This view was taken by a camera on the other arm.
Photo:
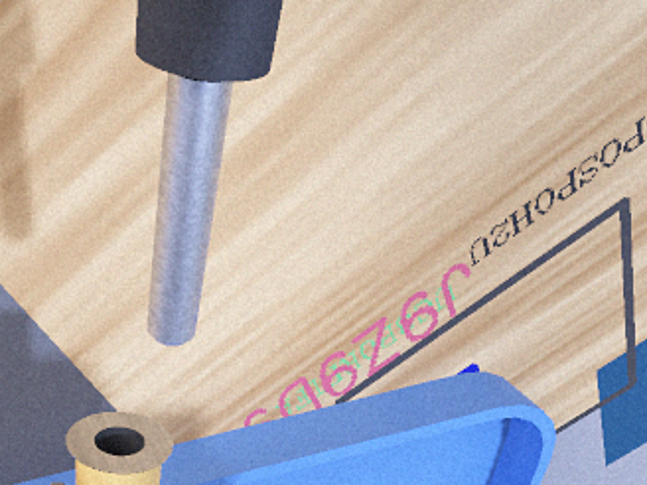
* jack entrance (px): (119, 441)
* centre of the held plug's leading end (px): (170, 336)
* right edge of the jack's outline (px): (145, 443)
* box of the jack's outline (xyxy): [94, 427, 145, 456]
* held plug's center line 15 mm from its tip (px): (195, 118)
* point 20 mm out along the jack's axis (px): (129, 198)
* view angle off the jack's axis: 56.1°
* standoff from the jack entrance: 10.2 mm
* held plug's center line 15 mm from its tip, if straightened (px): (191, 110)
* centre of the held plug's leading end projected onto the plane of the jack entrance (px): (160, 442)

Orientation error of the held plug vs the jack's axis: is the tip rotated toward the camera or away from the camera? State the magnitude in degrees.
6.5° away

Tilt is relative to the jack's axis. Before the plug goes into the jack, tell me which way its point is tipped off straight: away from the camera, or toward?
Away
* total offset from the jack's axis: 3.8 mm
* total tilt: 6.6°
